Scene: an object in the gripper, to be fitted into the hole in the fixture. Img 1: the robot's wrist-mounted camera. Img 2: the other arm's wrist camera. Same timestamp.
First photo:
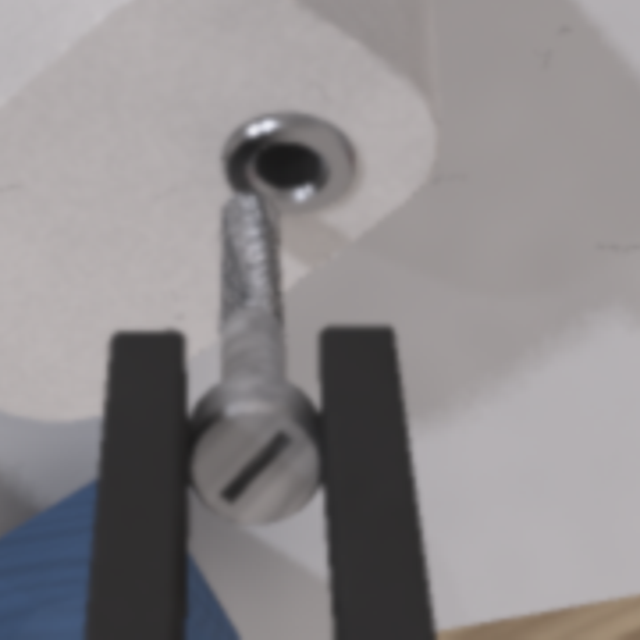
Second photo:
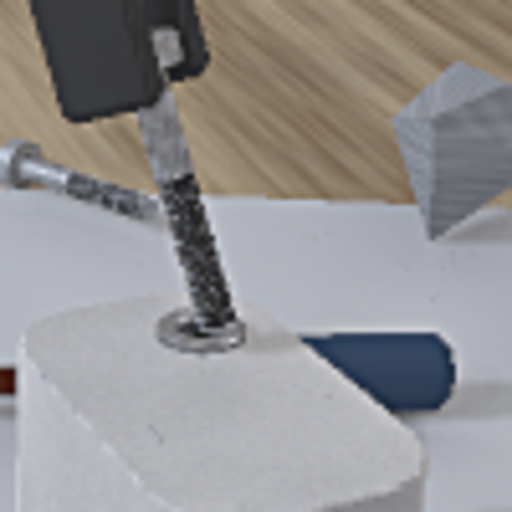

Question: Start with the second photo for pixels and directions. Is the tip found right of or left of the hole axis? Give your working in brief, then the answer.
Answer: Tip at [218, 325], hole at [201, 325]
Gap along the axis ≈ 1.9 mm
Pushed straight in, it lands at [217, 340]
Its miss has a component of 16.7 px right
Scale that way ≈ 8.31 px/mm
Offset = 16.7 / 8.31 = 2.0 mm
Final answer: right
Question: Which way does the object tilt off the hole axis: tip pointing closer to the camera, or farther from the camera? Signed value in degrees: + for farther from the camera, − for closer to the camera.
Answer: -9
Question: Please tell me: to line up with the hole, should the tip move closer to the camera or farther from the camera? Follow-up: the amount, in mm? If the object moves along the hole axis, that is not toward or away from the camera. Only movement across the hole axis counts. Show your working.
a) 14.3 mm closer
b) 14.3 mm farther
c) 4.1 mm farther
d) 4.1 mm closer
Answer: The second photo: tip at [218, 325], hole at [201, 325]
The first photo: tip at [249, 216], hole at [288, 171]
Let g be the gap along the axis, d the offset away from the second photo's camera, and s the offset to the right in the second photo
s ≈ 2.0 mm
In the second photo it looks 0.0 mm out along the axis: 0.91 g + 0.42 d = 0.0
In the first photo it looks -3.2 mm across the axis (right is positive): 0.94 d + 0.35 s = -3.2
Solving: g = 1.9 mm, d = -4.1 mm
Final answer: c
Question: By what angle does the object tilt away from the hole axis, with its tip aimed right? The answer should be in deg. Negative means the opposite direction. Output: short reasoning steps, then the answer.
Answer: Tip at [218, 325]
20 mm back along its center line: [172, 167]
If it were straight, that would be at [225, 168]
The difference has a component of 53.0 px left
At about 8.54 px/mm, that's 53.0 / 8.54 = 6.2 mm
Its rear end leans asin(6.2 / 20) = 18° that way, so its tip points right
Final answer: 18
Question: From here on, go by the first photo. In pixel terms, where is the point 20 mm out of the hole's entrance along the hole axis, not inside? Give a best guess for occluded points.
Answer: [286, 367]
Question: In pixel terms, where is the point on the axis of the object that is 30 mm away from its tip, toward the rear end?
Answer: [254, 416]
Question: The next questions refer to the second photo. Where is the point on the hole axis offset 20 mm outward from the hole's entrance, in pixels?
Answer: [207, 171]
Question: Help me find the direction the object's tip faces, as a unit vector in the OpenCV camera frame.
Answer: [0.26, 0.96, 0.13]
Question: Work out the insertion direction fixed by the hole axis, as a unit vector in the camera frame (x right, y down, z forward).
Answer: [-0.07, 0.96, 0.27]
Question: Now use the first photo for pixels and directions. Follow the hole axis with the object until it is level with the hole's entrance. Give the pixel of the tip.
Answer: [250, 199]
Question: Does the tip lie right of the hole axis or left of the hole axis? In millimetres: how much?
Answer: left, 3.1 mm
